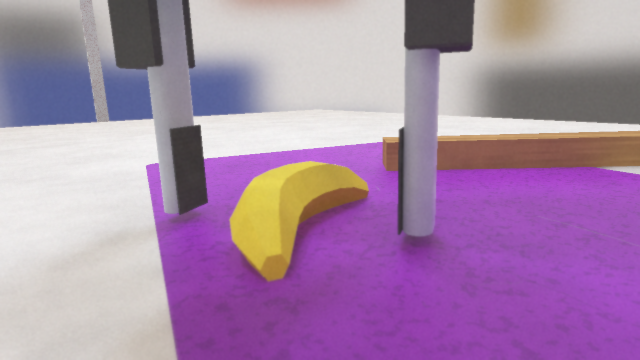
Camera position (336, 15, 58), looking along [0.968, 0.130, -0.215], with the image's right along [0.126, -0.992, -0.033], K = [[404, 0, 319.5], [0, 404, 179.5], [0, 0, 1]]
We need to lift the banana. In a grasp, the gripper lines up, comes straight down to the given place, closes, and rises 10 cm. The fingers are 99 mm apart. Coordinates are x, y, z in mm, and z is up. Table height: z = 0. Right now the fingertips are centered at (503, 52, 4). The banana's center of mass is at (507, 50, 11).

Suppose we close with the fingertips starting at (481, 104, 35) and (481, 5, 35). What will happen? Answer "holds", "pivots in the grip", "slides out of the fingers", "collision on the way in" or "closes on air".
closes on air
